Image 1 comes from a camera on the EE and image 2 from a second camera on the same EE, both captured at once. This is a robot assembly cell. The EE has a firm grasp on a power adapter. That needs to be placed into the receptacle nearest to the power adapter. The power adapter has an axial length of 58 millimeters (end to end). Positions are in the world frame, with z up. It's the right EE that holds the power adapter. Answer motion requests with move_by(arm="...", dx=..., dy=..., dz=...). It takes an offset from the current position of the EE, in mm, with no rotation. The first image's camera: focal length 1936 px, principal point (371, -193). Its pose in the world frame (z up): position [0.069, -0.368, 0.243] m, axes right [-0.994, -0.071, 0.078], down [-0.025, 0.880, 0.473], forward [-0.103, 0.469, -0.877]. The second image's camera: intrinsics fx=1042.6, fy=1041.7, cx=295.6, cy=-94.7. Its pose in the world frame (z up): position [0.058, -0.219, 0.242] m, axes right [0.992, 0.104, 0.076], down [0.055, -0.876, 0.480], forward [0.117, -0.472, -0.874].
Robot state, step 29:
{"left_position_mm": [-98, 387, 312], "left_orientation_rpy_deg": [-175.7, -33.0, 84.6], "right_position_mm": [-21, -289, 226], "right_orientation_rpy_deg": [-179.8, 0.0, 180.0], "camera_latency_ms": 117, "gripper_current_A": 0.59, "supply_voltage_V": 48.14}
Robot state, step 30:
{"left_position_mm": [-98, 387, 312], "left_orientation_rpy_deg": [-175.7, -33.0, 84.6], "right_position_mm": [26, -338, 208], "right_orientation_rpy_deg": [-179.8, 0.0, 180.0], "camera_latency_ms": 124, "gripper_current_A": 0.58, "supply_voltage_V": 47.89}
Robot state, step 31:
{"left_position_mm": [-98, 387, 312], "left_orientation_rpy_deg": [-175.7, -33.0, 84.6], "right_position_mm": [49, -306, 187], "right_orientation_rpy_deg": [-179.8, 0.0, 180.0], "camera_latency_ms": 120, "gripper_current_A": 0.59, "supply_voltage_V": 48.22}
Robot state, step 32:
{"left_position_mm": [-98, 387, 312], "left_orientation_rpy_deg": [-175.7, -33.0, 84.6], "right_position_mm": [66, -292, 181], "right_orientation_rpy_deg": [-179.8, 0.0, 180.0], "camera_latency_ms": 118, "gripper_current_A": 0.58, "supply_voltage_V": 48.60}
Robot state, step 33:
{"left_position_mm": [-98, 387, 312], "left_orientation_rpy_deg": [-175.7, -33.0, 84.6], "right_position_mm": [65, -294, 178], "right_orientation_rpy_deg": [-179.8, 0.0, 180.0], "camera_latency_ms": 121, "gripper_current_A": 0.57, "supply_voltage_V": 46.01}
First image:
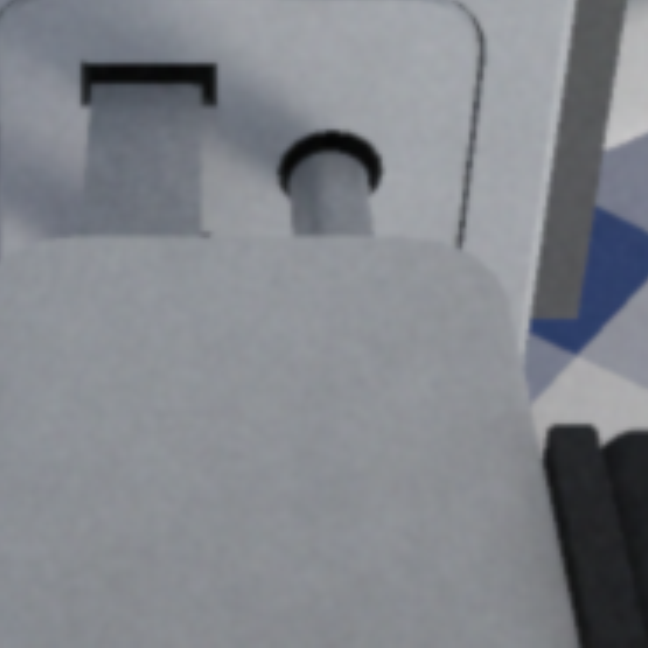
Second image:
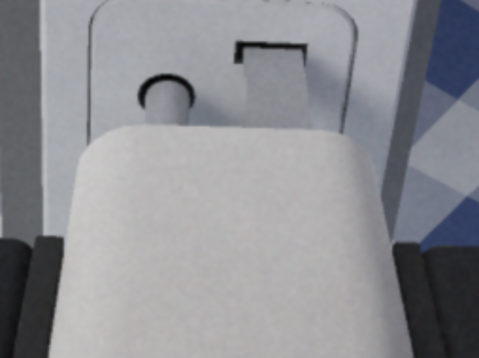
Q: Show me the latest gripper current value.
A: 0.57 A
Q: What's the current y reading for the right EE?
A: -294 mm
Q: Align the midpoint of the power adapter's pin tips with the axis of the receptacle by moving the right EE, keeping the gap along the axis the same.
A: move_by(arm="right", dx=0, dy=0, dz=0)
